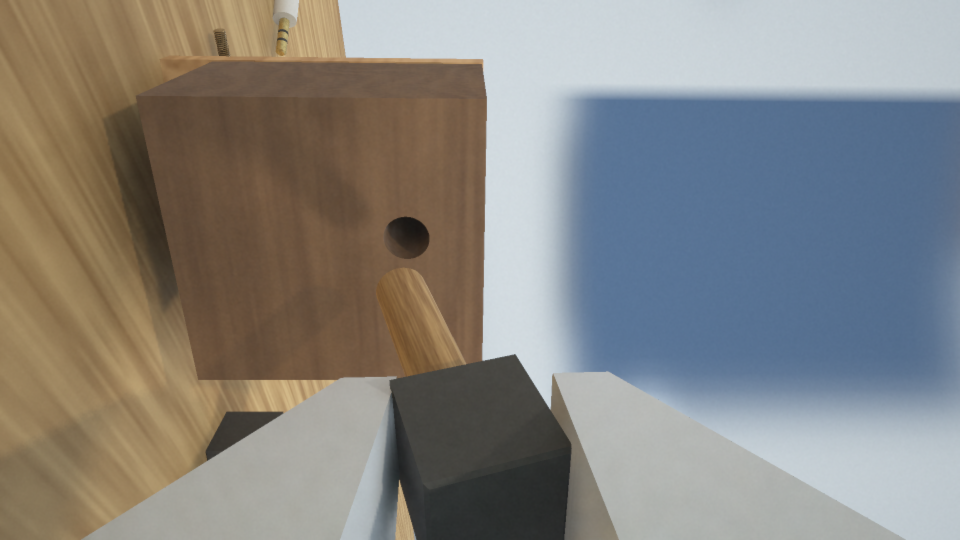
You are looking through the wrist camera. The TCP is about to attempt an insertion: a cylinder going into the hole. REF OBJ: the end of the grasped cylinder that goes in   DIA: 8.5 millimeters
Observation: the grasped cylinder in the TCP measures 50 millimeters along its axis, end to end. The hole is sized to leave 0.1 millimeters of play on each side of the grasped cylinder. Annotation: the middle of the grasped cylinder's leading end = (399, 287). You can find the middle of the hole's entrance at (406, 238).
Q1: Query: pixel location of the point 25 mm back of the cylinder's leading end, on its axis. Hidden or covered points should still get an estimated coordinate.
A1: (438, 376)
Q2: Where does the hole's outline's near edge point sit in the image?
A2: (410, 217)
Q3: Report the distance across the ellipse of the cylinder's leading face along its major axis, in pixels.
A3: 41
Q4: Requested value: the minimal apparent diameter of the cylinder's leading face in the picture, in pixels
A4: 34
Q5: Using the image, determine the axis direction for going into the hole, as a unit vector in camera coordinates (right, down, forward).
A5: [-0.02, -0.45, 0.90]
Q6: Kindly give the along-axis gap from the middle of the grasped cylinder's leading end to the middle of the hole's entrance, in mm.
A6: 14.5
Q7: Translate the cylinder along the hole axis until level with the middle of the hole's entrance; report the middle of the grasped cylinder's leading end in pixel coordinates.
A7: (406, 251)
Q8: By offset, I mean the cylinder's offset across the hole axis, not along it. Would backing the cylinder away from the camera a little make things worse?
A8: Yes
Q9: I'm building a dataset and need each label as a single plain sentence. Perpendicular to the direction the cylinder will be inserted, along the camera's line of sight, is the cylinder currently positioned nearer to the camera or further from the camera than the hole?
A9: It is positioned further from the camera.
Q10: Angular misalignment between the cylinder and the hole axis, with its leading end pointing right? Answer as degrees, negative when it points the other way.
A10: -17
